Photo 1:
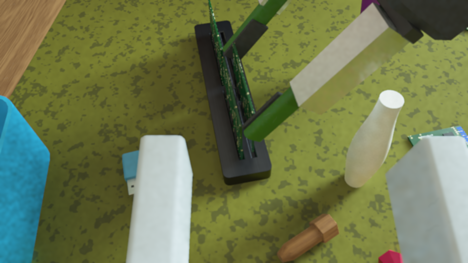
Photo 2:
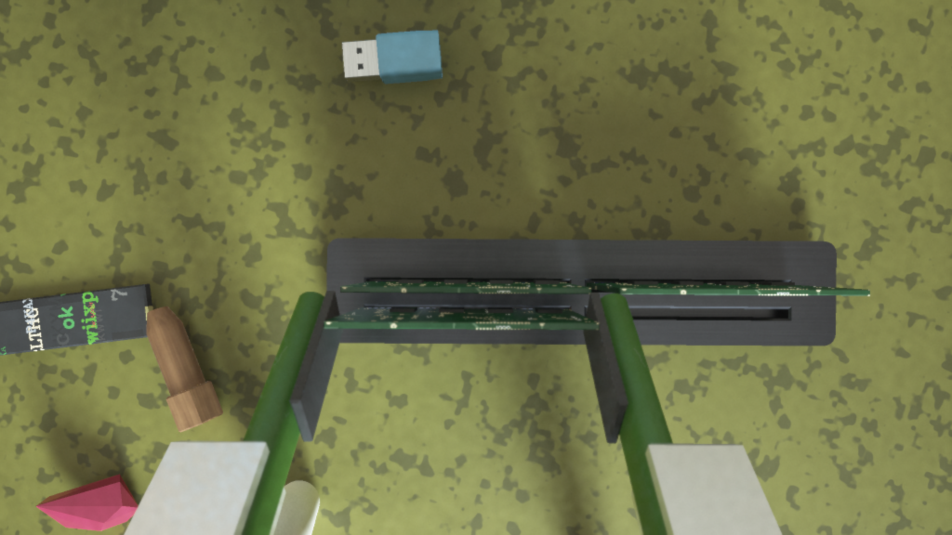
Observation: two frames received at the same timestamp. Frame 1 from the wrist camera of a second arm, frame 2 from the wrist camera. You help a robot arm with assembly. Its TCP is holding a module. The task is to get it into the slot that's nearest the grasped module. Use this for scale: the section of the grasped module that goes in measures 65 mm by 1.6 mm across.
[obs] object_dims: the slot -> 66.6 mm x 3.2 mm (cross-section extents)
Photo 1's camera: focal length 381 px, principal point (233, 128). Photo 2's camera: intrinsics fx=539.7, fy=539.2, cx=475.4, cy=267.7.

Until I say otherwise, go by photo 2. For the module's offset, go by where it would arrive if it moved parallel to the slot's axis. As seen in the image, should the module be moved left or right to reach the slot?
Right

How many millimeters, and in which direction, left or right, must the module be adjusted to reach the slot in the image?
1 mm, right

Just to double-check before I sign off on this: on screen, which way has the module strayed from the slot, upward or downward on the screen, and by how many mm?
Upward, 1 mm
